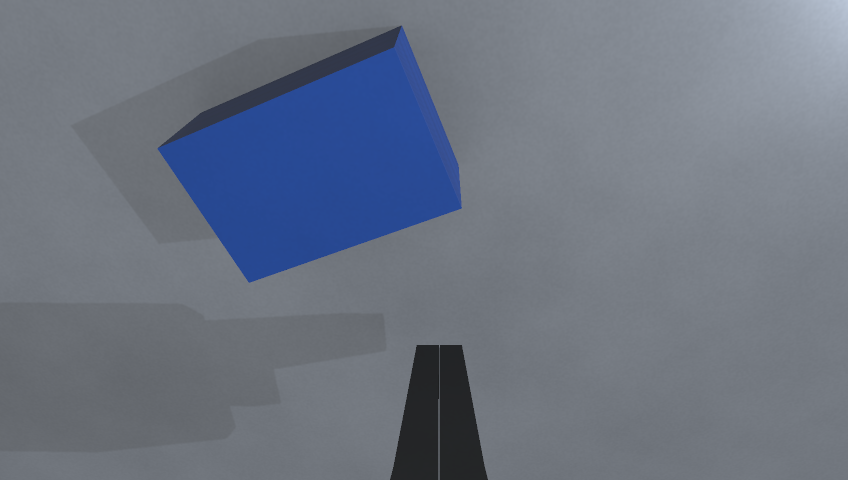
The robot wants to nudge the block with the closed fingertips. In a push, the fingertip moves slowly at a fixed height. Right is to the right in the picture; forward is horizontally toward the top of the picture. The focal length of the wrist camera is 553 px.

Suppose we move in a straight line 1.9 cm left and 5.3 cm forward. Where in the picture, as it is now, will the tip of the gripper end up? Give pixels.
[337, 137]

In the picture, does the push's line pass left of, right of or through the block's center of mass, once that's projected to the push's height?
Right of it

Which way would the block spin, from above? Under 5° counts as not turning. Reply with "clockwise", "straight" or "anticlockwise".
anticlockwise

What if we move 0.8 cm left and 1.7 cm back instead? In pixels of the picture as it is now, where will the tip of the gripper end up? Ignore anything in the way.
[403, 415]
